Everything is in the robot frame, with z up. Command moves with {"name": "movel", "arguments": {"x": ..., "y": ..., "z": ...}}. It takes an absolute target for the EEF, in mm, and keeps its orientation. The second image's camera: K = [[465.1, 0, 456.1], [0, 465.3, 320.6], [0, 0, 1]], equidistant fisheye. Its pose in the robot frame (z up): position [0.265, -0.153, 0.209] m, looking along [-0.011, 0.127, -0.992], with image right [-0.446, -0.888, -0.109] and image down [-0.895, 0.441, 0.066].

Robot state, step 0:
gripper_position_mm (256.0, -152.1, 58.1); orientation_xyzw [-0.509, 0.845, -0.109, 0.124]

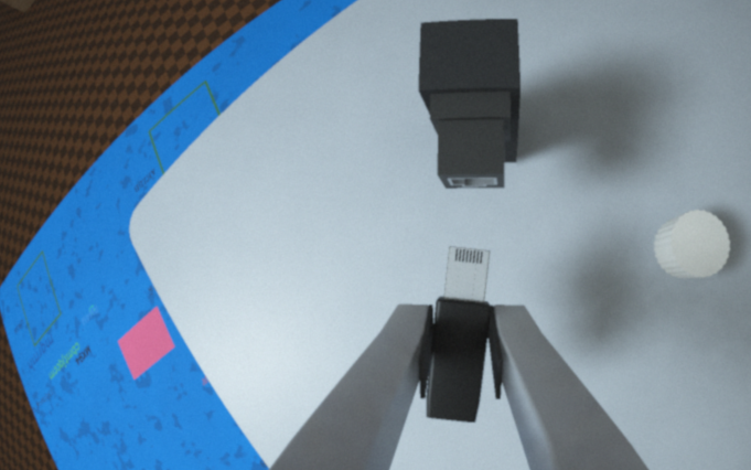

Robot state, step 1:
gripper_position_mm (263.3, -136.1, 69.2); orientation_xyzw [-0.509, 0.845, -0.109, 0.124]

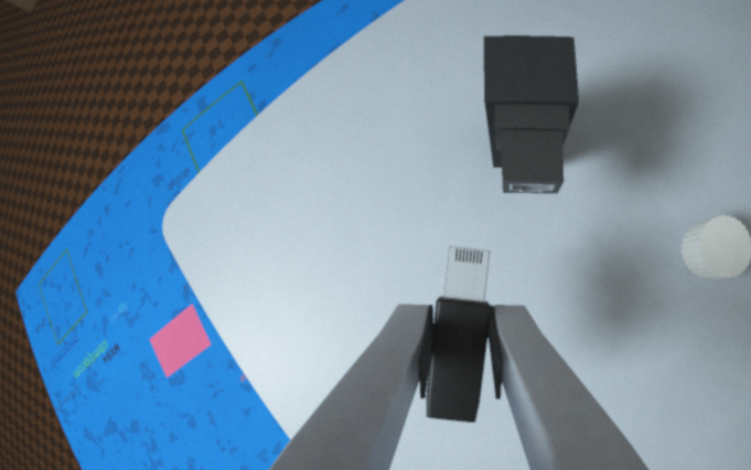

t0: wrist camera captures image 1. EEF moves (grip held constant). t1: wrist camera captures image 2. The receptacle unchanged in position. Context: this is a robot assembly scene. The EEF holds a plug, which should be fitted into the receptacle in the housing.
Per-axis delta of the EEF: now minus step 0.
(7.3, 16.0, 11.1)
